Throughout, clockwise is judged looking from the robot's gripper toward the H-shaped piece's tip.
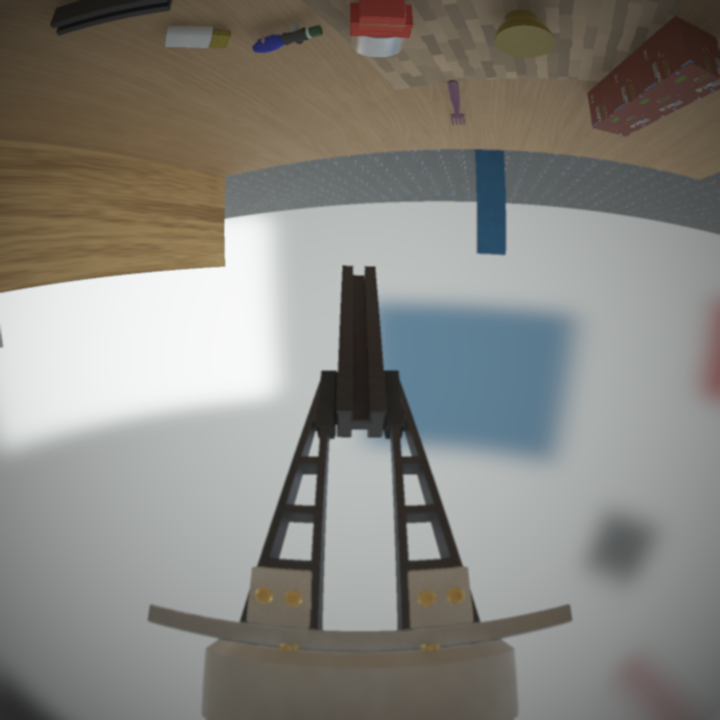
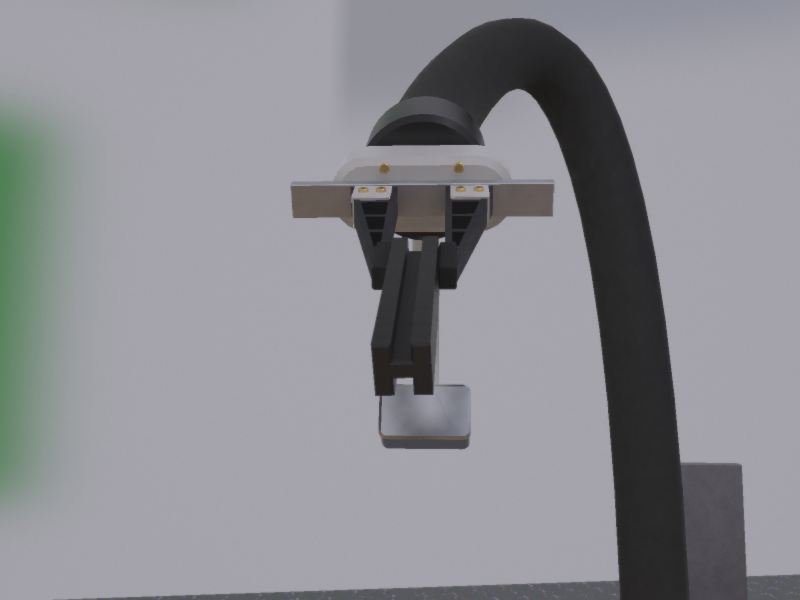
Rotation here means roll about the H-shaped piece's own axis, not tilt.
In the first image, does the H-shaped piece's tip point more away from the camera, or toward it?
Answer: Away

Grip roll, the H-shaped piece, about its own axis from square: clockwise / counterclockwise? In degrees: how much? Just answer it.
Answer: Clockwise, 2°

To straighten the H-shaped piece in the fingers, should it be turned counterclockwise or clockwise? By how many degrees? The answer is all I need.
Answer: Counterclockwise, 2°
